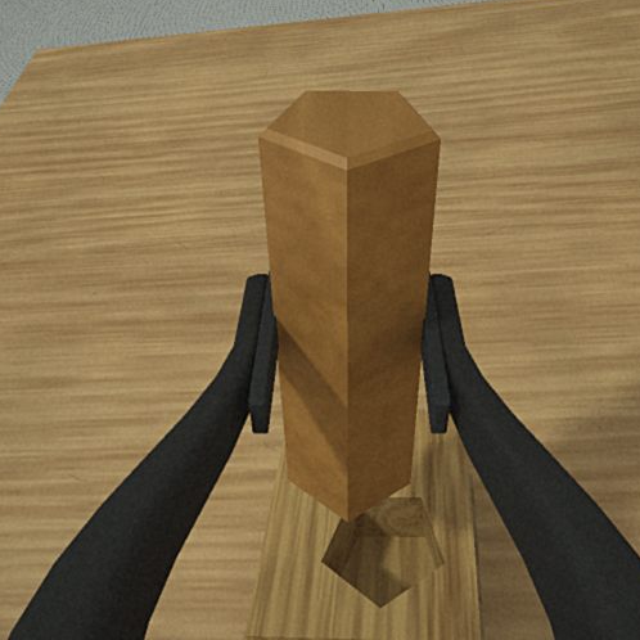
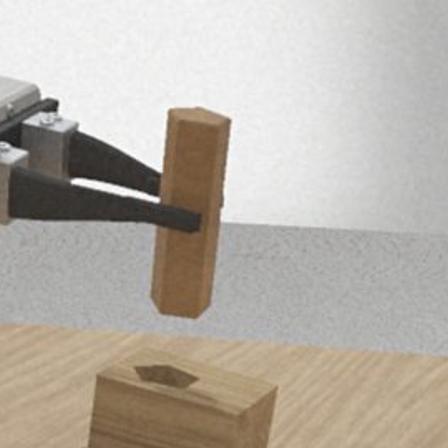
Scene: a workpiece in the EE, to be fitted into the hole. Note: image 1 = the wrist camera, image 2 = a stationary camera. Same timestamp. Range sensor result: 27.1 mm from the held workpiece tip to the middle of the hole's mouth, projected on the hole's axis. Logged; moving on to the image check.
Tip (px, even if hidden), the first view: [349, 468]
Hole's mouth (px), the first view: [383, 543]
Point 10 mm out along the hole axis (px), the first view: [378, 517]
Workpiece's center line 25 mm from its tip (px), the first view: [349, 381]
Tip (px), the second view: [179, 307]
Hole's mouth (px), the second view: [165, 375]
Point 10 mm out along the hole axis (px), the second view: [169, 351]
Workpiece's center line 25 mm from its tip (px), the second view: [186, 247]
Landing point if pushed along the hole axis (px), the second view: [170, 373]
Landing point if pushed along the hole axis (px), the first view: [364, 543]
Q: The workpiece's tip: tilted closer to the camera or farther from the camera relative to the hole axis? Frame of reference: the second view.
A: Farther
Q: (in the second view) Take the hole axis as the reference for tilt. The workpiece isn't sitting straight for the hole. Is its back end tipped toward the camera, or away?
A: Toward
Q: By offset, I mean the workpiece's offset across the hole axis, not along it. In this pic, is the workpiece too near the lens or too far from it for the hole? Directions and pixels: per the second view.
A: Too far
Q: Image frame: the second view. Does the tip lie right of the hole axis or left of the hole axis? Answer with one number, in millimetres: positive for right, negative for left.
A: 1.5
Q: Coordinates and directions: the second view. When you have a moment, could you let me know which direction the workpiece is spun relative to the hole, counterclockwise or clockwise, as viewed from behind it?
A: Counterclockwise
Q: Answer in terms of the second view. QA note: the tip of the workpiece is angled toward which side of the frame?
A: Right
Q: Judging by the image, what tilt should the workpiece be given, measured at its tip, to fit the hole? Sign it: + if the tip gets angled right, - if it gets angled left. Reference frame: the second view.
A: -2.3°
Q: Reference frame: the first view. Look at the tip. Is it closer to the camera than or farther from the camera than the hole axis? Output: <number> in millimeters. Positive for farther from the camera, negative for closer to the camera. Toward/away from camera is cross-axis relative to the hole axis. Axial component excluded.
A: 0.9
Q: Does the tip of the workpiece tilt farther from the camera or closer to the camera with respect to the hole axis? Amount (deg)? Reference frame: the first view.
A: 1.4 degrees farther
